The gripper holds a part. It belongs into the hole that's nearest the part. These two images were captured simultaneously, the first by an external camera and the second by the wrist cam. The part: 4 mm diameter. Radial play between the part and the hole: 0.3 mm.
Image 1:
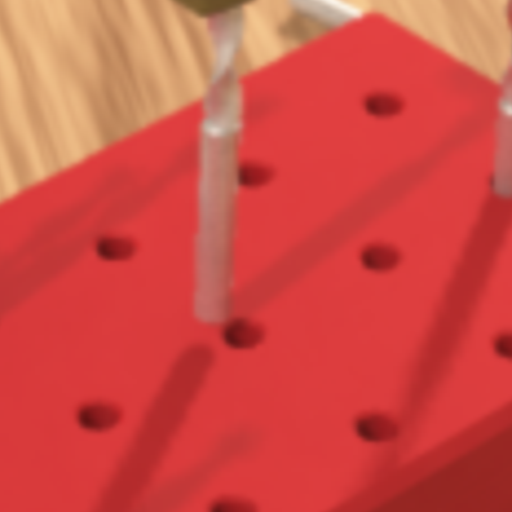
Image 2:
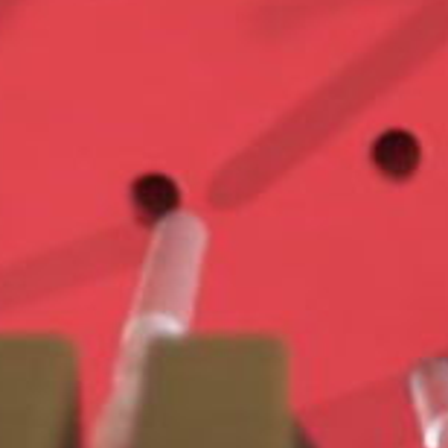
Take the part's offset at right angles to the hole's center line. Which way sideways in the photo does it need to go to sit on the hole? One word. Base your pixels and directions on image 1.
right
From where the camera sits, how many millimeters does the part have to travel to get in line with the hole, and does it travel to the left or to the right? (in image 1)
3.2 mm, to the right
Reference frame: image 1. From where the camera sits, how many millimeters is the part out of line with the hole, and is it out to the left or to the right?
3.2 mm, to the left
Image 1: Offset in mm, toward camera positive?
-0.8 mm
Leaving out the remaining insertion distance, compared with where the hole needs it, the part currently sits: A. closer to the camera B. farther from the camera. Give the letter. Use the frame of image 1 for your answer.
B
